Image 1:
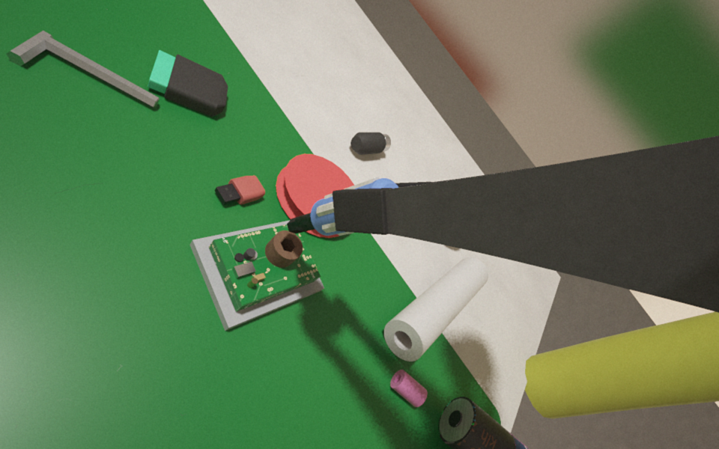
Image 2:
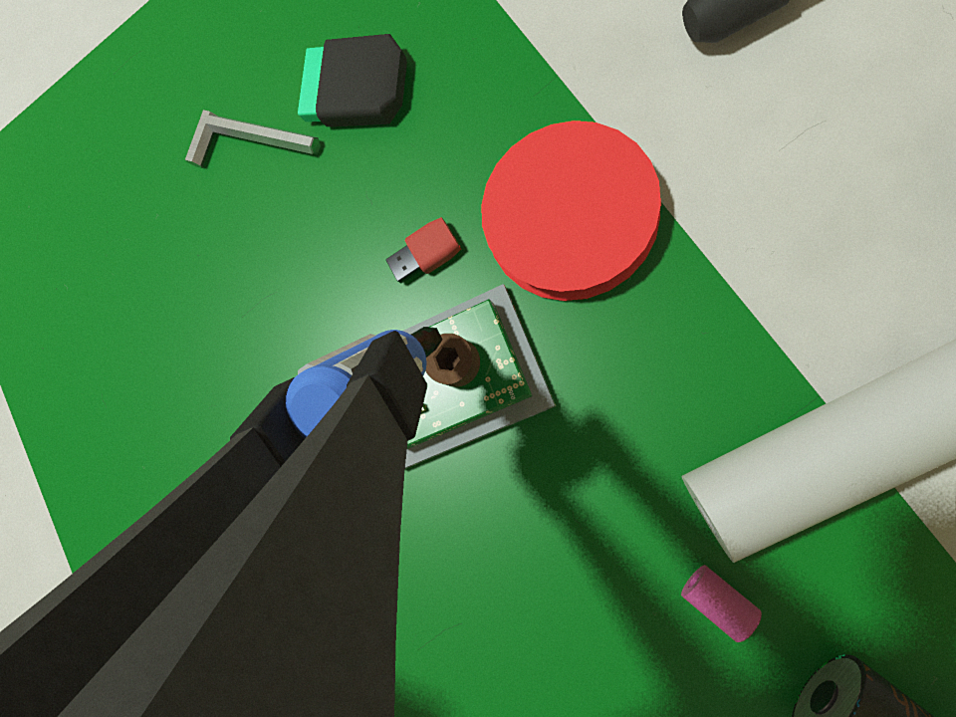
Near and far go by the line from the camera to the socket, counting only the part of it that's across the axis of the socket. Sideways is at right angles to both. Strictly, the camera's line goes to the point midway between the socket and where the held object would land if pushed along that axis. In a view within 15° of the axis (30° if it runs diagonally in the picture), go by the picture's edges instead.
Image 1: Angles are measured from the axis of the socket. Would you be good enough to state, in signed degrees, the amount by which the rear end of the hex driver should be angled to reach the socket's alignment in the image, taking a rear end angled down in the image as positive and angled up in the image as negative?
-15°
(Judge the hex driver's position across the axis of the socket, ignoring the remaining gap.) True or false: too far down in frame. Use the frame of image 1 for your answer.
False
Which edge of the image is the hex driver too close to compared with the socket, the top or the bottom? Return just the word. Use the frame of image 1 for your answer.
top
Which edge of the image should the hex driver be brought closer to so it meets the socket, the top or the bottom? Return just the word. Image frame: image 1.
bottom
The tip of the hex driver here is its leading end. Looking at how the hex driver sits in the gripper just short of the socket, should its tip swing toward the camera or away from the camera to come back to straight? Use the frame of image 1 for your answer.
Its tip should swing 15° toward the camera.
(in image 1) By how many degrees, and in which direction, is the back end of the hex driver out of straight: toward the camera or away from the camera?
15°, toward the camera
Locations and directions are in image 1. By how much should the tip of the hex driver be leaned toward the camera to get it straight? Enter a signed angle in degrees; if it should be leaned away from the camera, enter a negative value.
15°
